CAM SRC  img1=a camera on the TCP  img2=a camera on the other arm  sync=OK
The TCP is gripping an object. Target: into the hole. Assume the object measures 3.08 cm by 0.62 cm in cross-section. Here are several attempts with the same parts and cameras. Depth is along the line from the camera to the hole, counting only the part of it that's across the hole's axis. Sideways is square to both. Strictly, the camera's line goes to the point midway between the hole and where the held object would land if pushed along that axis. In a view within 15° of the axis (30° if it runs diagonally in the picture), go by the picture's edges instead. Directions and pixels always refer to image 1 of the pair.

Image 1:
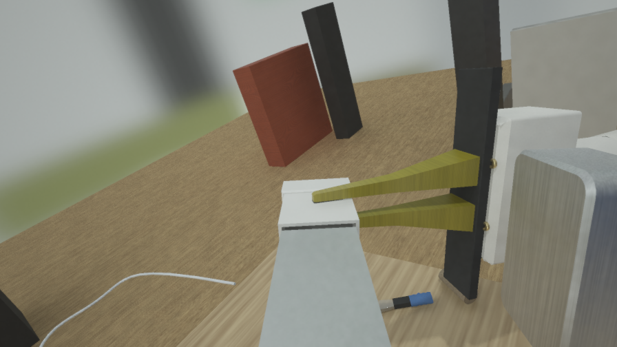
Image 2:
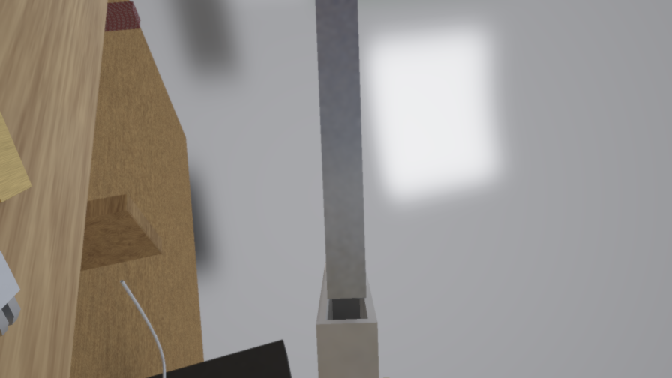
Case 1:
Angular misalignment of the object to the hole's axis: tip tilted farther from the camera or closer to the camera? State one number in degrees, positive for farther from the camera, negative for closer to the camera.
0
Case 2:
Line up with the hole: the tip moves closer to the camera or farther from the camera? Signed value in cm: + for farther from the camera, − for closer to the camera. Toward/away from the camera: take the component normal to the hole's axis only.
0.02
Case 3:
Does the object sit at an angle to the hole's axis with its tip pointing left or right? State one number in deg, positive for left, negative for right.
0

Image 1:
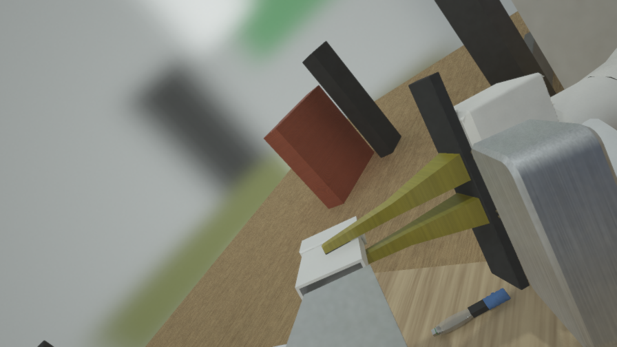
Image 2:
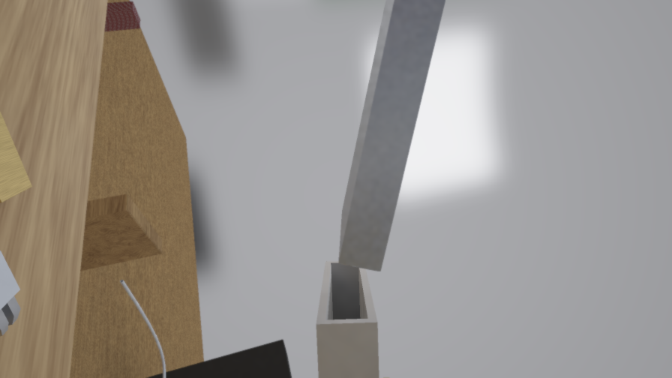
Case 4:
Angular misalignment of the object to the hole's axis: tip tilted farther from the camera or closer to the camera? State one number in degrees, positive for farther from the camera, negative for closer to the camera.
15
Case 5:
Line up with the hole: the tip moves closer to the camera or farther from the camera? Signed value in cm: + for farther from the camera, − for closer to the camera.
0.43
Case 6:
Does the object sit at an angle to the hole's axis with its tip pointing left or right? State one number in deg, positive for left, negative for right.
-1

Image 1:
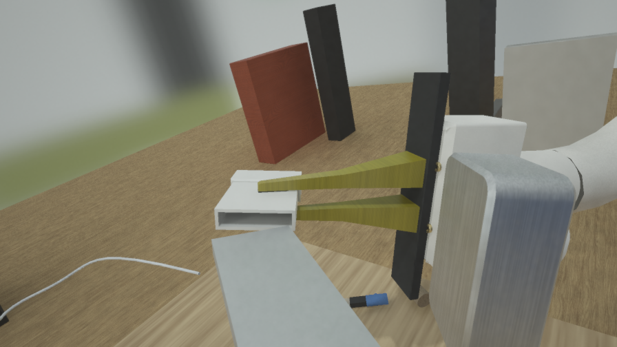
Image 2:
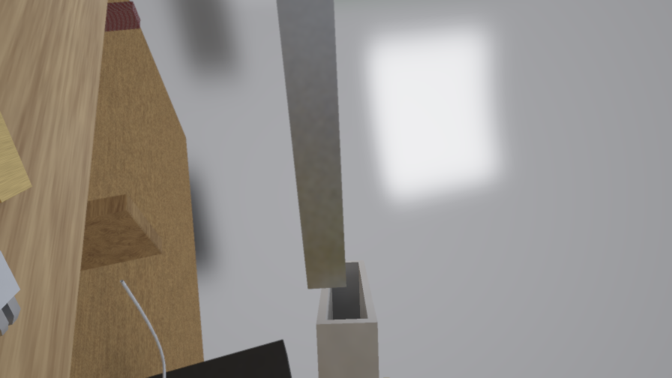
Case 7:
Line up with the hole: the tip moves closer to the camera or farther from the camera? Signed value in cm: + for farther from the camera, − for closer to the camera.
-0.32
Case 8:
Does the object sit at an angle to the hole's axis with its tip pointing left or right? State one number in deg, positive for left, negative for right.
21

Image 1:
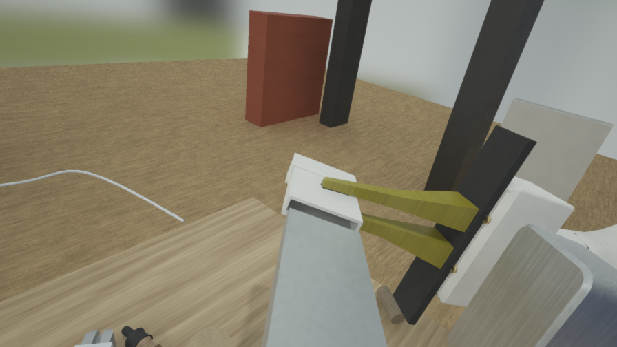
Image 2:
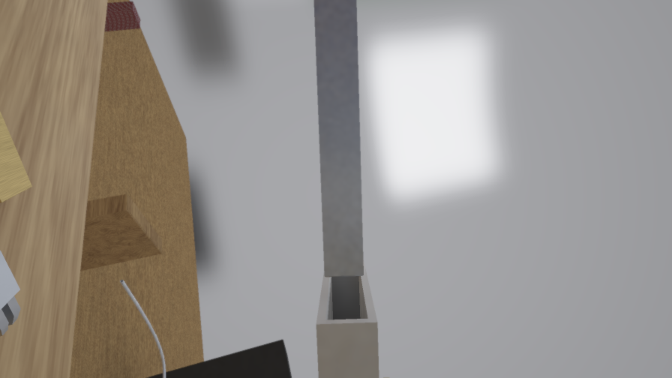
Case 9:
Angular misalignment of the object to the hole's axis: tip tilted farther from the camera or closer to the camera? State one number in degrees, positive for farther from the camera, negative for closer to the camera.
0
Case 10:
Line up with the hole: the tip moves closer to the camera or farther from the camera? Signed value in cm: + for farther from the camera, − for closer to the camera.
-0.02
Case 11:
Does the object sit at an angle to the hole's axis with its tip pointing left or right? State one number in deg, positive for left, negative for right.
0

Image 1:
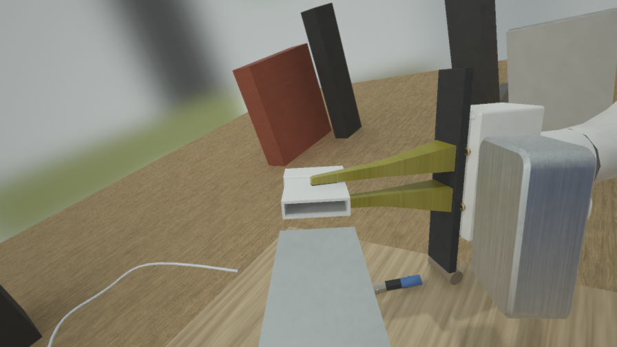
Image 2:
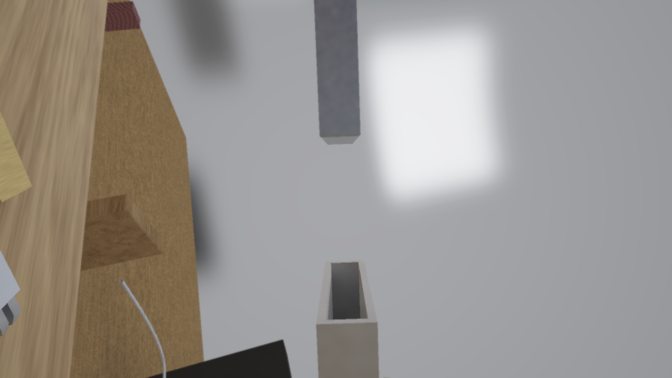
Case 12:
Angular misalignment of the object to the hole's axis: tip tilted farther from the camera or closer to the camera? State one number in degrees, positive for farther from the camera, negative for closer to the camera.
0
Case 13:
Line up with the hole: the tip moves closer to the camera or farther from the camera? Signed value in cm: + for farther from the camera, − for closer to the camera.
0.00
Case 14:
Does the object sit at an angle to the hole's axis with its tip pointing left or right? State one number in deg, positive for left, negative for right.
0

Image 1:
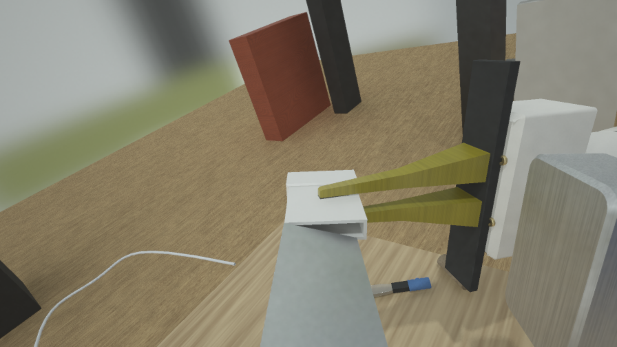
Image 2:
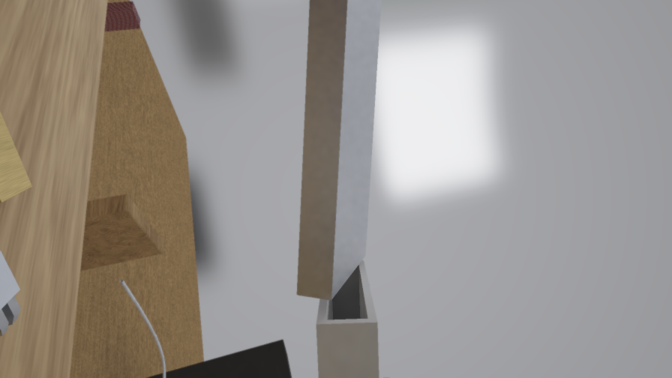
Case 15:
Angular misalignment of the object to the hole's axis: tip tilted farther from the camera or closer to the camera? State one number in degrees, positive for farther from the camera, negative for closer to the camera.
5
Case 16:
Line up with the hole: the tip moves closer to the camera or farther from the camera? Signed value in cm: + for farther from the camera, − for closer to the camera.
-0.15
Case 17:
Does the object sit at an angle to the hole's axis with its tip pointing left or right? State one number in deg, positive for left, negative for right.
0
